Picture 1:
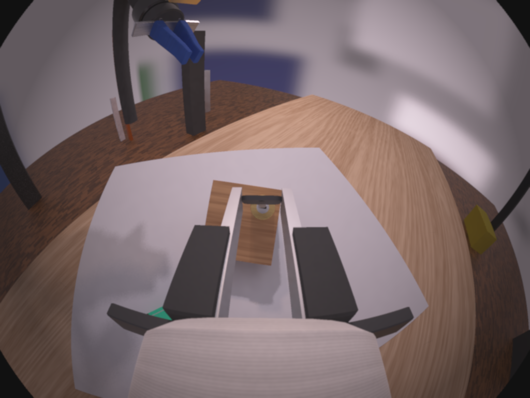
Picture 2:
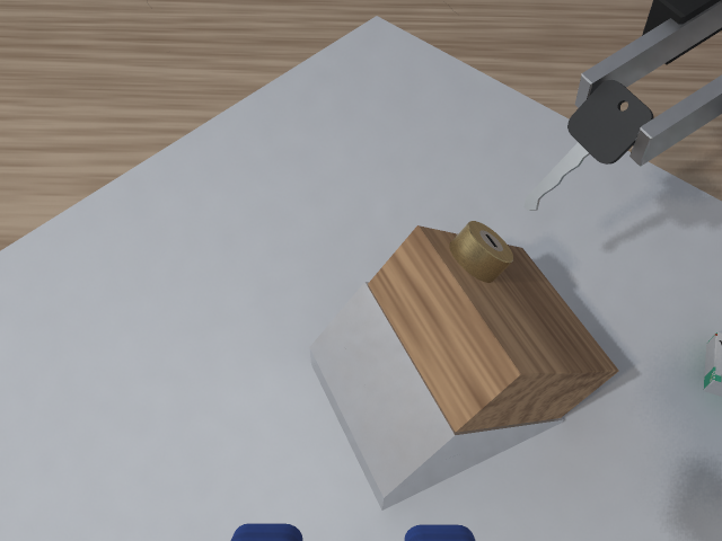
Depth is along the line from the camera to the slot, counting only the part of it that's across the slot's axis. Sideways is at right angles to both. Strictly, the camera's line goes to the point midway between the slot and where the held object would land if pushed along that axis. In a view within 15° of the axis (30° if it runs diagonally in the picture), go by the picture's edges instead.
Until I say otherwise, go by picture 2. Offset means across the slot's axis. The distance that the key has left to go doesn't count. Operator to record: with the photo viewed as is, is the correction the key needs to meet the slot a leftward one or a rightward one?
Leftward
